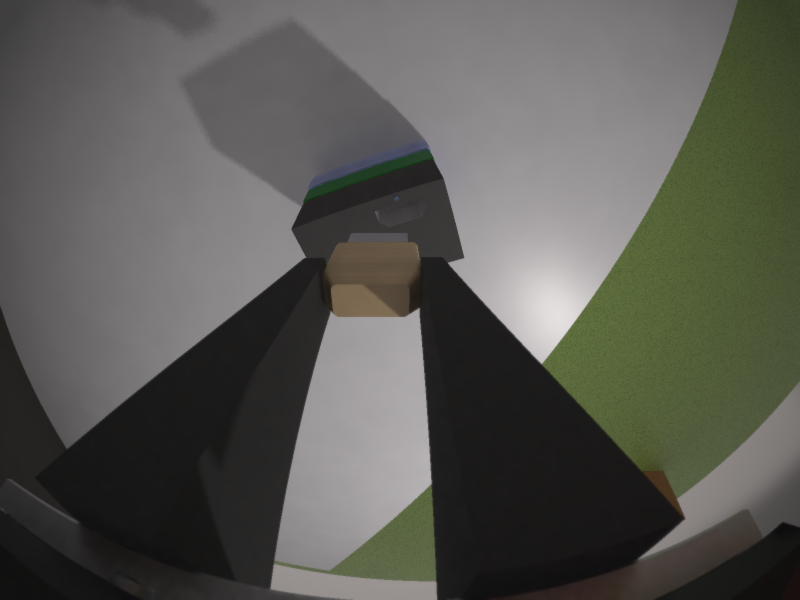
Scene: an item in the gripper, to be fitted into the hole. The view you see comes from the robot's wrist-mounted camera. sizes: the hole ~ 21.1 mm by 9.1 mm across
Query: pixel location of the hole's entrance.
[401, 213]
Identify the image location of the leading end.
[379, 243]
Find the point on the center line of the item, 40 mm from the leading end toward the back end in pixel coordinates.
[371, 294]
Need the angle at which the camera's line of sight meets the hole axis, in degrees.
24 degrees
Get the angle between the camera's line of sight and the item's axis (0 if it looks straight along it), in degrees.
20 degrees
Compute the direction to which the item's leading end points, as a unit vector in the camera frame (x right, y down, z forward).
[0.00, -0.48, 0.88]
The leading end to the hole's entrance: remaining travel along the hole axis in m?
0.0235 m
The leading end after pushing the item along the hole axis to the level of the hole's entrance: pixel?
[379, 217]
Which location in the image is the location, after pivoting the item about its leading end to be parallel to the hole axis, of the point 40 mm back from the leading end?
[380, 314]
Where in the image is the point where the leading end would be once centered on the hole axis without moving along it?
[405, 239]
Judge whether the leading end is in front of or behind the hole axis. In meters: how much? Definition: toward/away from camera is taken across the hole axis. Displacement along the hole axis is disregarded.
behind, 0.0011 m
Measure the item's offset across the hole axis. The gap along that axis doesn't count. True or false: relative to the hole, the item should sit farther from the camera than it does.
False
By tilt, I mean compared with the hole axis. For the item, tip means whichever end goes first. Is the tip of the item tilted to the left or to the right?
The tip is tilted to the right.
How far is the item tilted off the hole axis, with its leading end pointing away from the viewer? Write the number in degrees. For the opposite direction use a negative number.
10
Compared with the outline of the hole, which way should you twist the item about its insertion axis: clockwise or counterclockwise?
Twist it counterclockwise.
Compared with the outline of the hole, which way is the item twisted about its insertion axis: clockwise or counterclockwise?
It's twisted clockwise.
